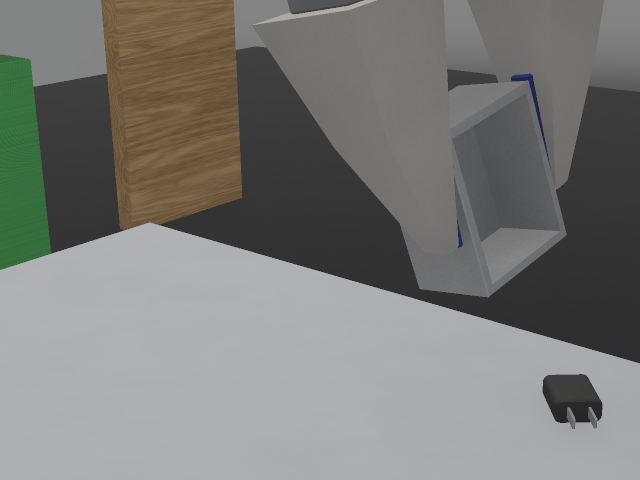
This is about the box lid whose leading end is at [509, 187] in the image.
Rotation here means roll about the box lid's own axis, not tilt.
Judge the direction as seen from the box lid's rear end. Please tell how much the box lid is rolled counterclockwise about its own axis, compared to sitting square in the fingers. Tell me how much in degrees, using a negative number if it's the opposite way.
-4

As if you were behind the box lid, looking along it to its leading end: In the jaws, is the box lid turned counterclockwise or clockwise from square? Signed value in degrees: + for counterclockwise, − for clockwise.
-4
